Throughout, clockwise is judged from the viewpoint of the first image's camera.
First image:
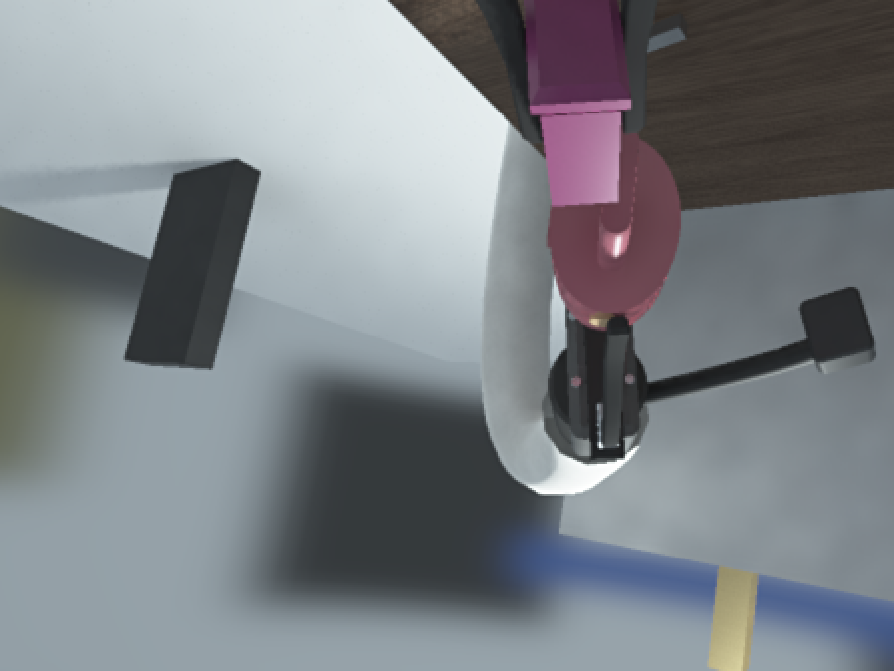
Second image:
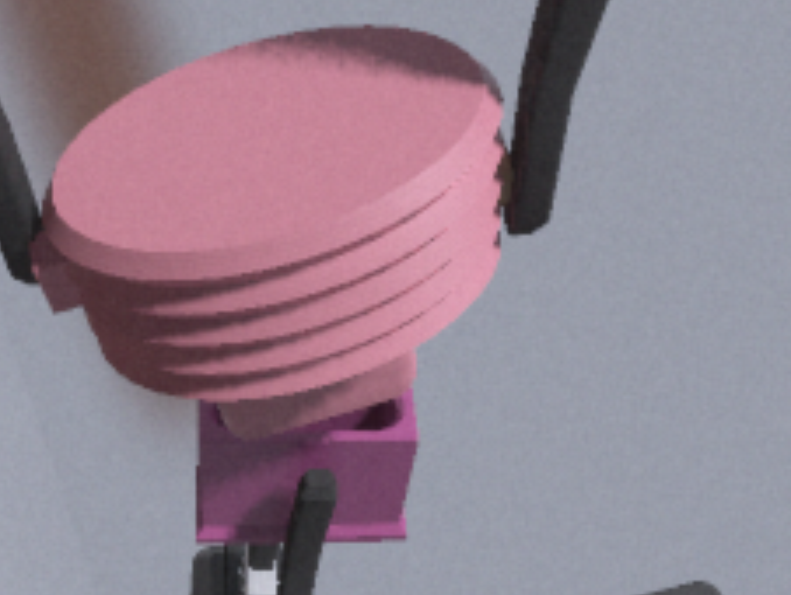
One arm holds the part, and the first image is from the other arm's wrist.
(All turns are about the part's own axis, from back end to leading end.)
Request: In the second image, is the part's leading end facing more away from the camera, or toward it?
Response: away
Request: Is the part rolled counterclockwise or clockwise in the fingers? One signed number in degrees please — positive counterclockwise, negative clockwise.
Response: -9
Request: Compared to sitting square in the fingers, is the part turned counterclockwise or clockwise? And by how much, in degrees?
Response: 9° clockwise
